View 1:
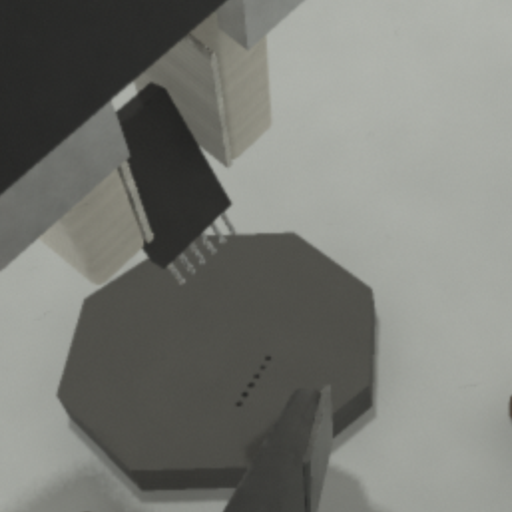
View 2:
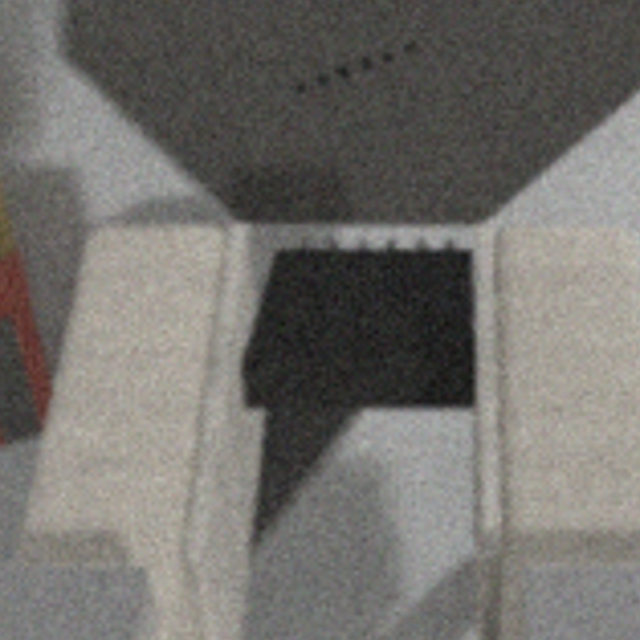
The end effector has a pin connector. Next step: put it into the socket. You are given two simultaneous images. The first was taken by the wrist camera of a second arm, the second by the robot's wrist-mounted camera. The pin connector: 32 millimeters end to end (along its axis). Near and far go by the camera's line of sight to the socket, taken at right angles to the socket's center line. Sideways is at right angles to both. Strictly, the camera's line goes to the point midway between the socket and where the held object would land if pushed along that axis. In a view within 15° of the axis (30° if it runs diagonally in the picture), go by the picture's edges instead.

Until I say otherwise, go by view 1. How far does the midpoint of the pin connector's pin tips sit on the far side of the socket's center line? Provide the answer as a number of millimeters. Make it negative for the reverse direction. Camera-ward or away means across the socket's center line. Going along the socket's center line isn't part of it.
-3.6
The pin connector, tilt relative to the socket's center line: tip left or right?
right
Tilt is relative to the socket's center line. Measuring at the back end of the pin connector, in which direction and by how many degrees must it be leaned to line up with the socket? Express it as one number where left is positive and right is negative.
-11.4°
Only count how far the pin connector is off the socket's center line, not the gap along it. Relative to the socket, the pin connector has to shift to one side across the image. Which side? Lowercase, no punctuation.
right
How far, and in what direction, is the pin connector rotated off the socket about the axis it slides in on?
18.2 degrees clockwise
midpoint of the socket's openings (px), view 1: (253, 380)
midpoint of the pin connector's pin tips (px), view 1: (208, 257)
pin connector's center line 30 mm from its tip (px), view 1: (123, 125)
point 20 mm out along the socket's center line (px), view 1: (234, 317)
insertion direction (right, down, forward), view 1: [0.03, 0.62, 0.79]
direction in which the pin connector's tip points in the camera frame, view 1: [0.22, 0.55, 0.80]
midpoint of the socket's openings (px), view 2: (355, 68)
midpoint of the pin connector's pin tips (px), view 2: (377, 244)
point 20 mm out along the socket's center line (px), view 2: (379, 133)
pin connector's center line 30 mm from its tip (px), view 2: (360, 378)
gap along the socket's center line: 40.3 mm
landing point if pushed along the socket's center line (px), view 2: (330, 92)
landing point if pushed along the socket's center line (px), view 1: (252, 395)
